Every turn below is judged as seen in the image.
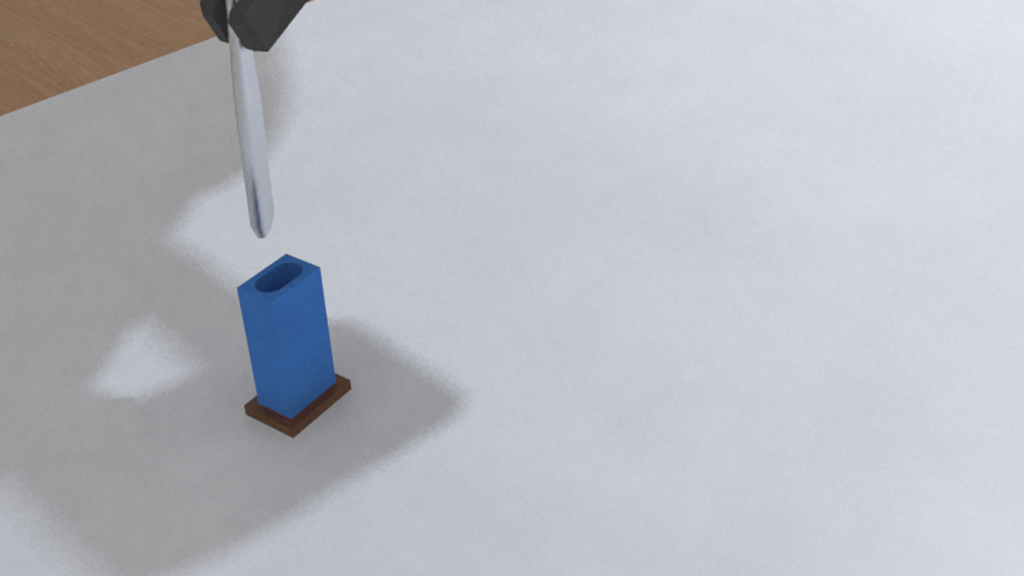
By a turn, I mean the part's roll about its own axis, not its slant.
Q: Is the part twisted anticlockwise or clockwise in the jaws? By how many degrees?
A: 23° anticlockwise
